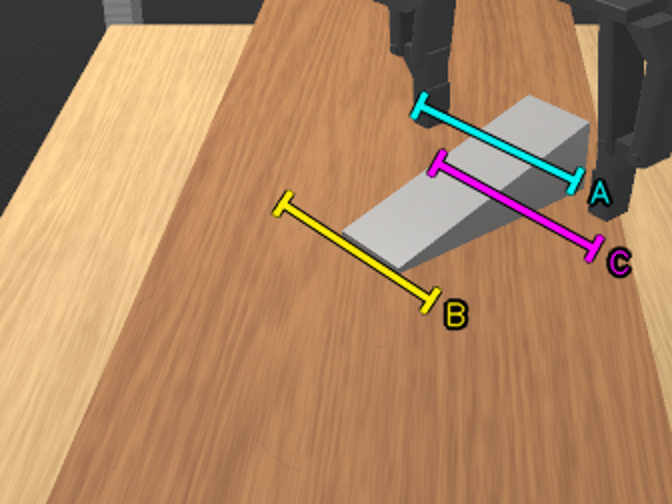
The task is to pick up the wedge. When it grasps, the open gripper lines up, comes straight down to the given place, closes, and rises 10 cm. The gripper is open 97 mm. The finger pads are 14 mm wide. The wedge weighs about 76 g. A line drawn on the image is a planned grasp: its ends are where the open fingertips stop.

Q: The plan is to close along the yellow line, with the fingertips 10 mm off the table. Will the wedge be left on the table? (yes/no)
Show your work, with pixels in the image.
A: Open fingertips: (282, 203) and (430, 300)
Way in: clear.
Between the pads: nothing. They close 30 mm to the side of it.
Answer: yes
